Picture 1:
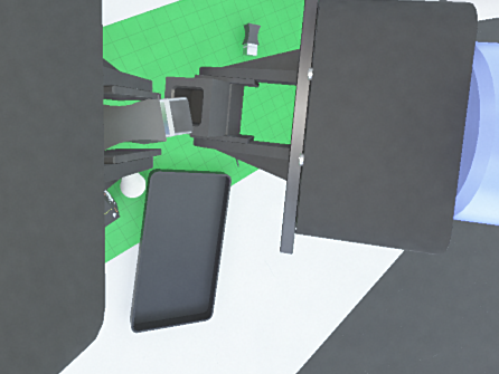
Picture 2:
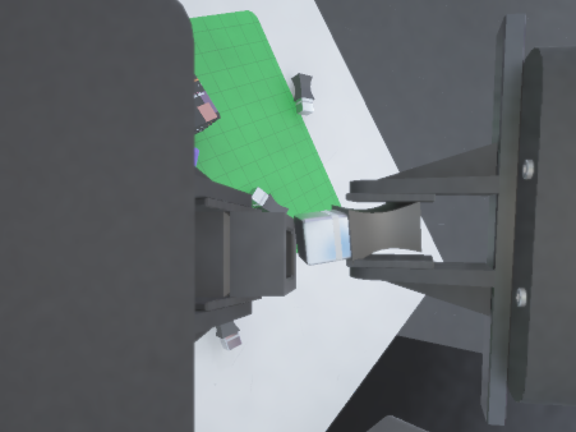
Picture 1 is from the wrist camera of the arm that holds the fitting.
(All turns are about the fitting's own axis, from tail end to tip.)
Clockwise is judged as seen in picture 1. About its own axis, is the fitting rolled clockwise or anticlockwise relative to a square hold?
Anticlockwise

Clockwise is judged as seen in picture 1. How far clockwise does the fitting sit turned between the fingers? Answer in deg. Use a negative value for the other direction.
-6

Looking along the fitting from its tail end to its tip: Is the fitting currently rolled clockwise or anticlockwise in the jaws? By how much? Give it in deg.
Anticlockwise, 6°
